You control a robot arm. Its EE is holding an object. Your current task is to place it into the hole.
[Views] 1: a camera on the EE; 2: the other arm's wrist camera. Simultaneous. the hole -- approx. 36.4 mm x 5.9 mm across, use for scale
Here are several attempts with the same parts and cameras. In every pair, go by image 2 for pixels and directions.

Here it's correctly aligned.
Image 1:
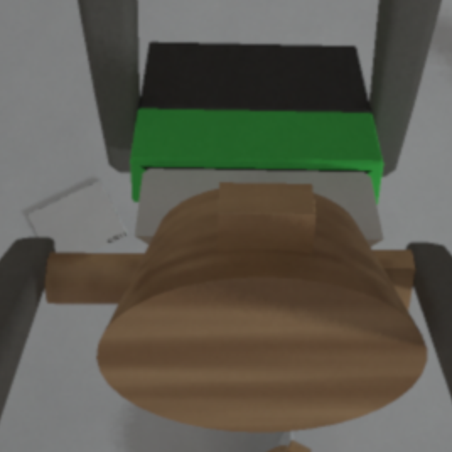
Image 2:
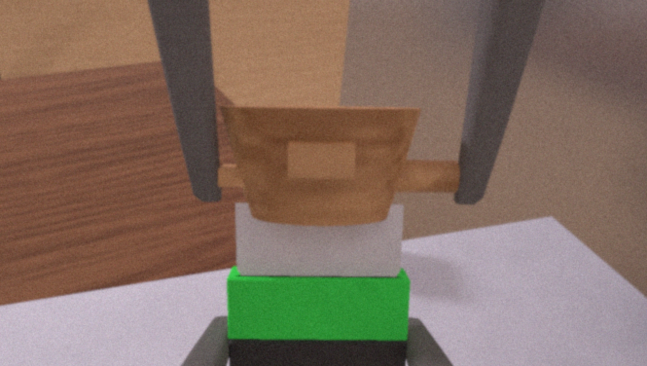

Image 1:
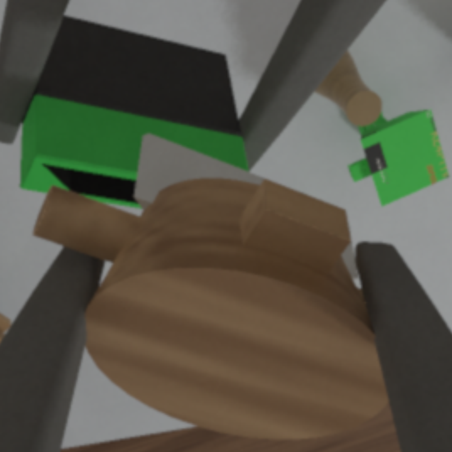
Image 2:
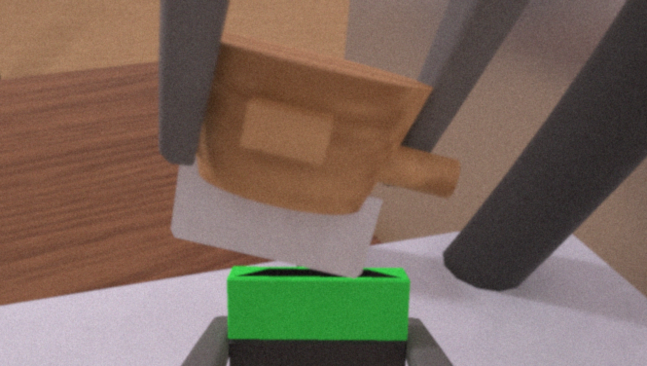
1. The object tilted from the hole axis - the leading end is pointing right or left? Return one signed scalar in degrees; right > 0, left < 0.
-12
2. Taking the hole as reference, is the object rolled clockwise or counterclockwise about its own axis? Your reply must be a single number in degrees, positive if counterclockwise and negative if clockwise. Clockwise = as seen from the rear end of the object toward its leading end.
-2
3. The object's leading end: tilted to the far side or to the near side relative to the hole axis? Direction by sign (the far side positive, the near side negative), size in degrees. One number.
+9
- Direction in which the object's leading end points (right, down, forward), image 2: [-0.22, 0.90, 0.37]

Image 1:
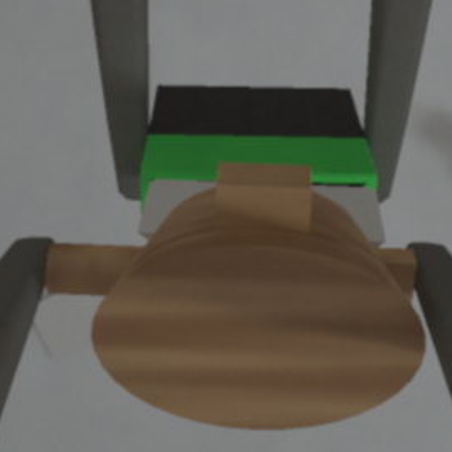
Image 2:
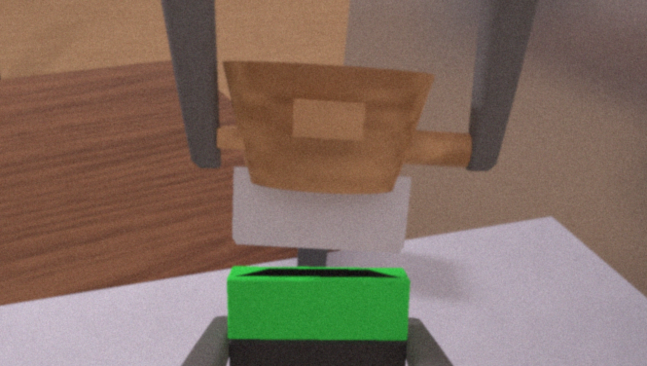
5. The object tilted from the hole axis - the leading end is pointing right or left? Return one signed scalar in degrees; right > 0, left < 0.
-3
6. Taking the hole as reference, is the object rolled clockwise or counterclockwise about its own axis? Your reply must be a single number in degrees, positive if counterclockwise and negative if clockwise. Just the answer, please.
0
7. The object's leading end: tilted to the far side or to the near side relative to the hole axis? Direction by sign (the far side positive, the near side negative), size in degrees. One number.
0
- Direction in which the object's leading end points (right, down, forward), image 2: [-0.06, 0.97, 0.24]
